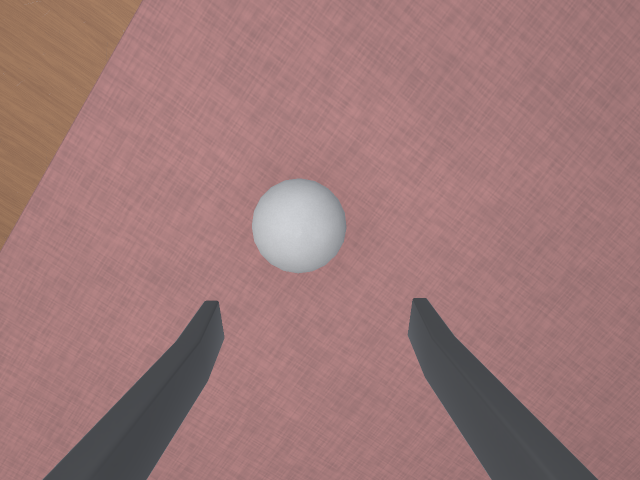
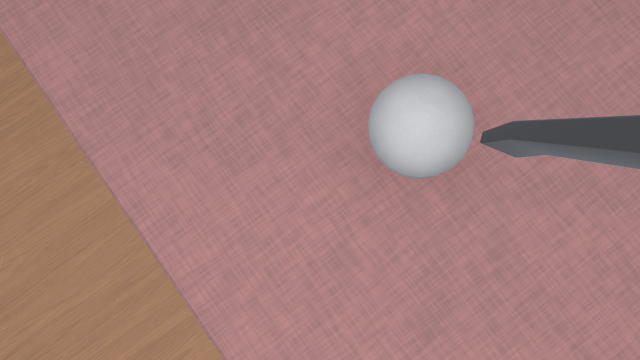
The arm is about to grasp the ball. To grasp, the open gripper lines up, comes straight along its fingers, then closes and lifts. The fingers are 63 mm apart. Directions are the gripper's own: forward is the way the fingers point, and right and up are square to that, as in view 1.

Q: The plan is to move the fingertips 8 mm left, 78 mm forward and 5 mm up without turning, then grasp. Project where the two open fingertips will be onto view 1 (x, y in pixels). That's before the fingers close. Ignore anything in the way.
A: (244, 223) and (357, 221)

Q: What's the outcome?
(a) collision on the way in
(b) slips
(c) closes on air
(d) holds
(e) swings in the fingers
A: d

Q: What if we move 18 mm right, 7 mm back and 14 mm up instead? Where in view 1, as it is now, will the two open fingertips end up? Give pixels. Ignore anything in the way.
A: (269, 296) and (480, 293)

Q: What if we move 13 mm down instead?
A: (226, 350) and (405, 347)

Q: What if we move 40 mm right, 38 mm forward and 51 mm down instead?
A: (333, 352) and (455, 350)

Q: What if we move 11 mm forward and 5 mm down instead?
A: (231, 313) and (400, 311)
